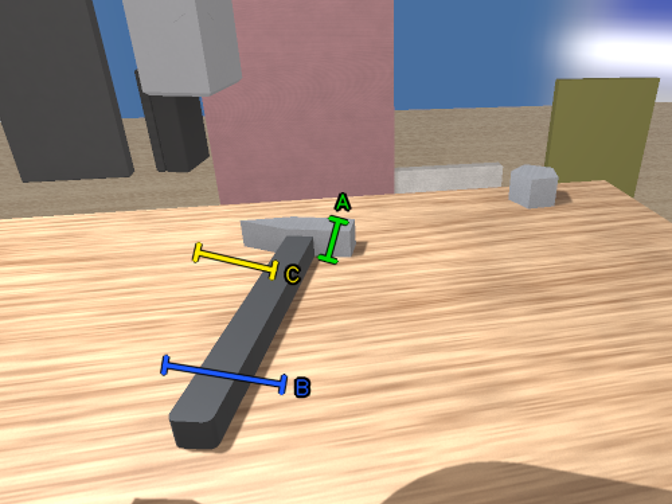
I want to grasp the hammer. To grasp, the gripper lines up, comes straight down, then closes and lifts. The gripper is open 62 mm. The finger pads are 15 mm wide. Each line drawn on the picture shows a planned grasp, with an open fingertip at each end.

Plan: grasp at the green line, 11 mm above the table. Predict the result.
It's held firmly, and lifts cleanly.
